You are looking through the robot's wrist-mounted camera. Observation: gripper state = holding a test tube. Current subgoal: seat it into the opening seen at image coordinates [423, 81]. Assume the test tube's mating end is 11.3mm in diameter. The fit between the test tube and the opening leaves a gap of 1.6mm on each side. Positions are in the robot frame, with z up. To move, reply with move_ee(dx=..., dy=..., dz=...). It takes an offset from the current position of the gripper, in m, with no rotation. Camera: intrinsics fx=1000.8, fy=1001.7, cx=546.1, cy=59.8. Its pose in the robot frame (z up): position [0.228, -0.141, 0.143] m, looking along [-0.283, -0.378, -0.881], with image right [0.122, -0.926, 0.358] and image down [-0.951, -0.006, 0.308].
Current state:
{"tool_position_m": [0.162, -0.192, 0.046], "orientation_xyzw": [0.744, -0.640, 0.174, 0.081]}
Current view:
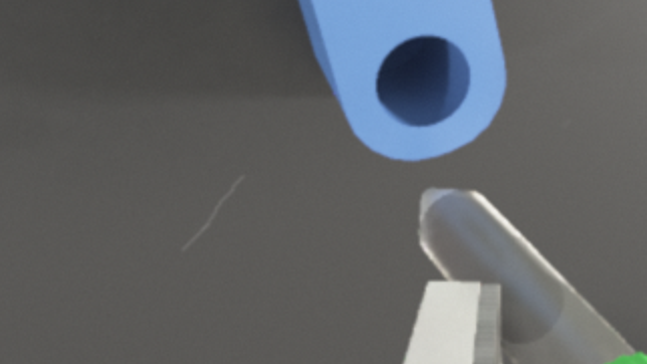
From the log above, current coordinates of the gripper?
[0.162, -0.192, 0.046]
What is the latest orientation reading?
[0.744, -0.640, 0.174, 0.081]
